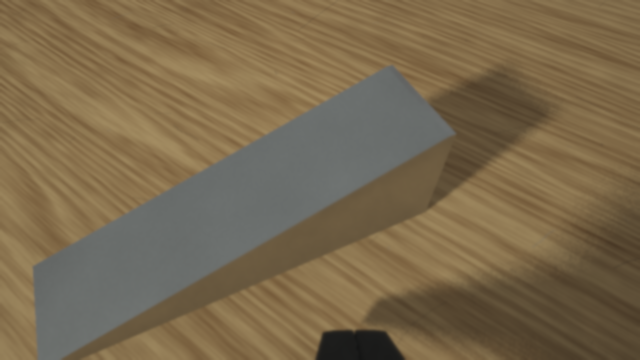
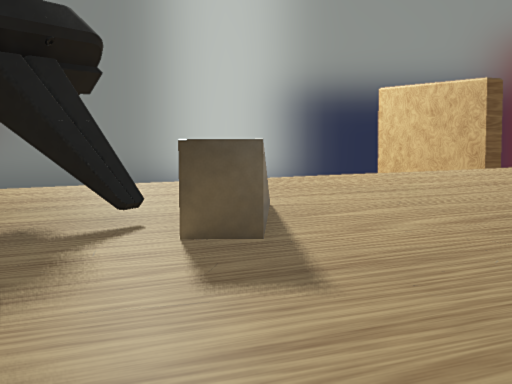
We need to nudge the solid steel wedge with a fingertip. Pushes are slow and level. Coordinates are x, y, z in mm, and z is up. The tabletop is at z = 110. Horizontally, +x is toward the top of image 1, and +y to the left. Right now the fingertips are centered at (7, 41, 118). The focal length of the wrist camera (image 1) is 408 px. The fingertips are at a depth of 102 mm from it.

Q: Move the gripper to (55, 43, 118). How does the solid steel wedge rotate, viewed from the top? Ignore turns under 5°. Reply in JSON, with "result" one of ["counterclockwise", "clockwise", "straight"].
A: {"result": "counterclockwise"}

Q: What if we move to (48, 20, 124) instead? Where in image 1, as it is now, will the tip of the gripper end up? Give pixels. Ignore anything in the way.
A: (418, 190)

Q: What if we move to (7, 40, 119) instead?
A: (359, 334)
